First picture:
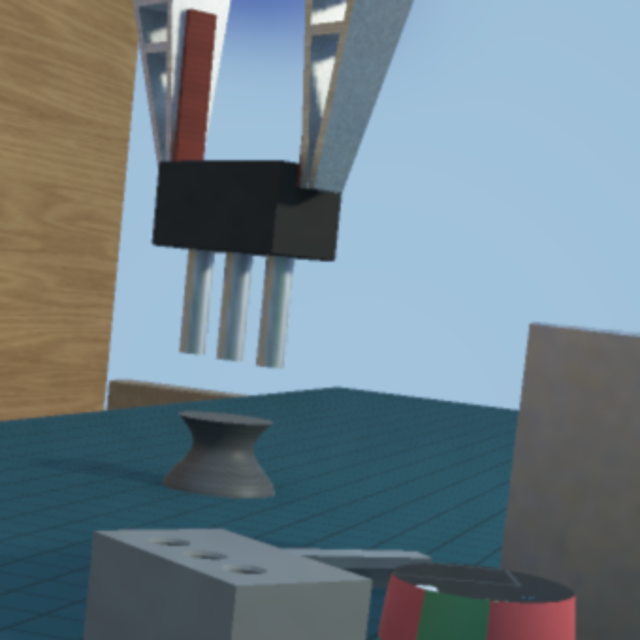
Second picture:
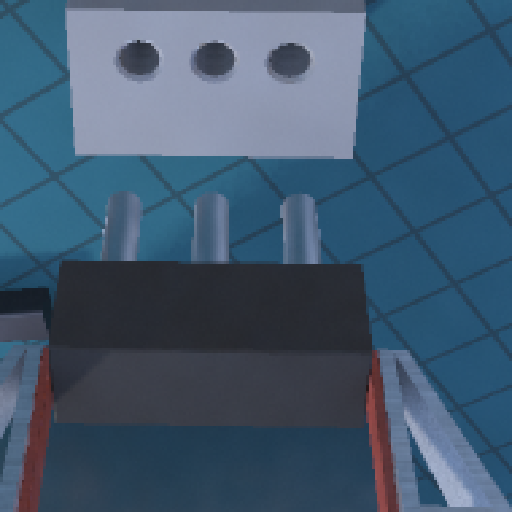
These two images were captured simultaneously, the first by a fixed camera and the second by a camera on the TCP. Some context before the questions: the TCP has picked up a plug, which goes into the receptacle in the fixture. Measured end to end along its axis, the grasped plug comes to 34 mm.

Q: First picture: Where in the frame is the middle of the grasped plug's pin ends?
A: (229, 360)
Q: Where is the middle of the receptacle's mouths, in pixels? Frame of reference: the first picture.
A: (205, 555)
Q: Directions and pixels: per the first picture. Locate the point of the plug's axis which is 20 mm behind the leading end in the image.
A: (240, 244)
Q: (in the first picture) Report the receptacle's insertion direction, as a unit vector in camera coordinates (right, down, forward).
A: [-0.11, 0.99, 0.10]
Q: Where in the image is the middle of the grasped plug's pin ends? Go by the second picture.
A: (211, 205)
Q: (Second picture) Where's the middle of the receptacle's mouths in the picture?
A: (214, 61)
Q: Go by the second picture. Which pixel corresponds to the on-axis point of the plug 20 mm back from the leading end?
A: (210, 307)
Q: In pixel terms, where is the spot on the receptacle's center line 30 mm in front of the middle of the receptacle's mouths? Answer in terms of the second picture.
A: (212, 180)
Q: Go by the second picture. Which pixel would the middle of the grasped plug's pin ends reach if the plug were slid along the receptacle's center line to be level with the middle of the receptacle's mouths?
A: (214, 66)
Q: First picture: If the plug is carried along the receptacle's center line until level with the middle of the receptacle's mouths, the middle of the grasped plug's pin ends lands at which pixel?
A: (209, 554)
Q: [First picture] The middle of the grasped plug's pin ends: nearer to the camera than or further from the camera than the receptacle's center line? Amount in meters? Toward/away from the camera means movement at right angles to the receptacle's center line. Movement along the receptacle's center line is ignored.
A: 0.000 m
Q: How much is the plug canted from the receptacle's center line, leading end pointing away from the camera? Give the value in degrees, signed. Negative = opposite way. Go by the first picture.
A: -0.2
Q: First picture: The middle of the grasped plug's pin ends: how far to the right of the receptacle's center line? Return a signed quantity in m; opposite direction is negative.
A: +0.001
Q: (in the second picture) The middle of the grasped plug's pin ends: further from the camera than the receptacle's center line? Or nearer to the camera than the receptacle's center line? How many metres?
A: 0.001 m further
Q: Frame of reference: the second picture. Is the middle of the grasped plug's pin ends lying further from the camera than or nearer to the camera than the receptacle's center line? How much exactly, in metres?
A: 0.001 m further
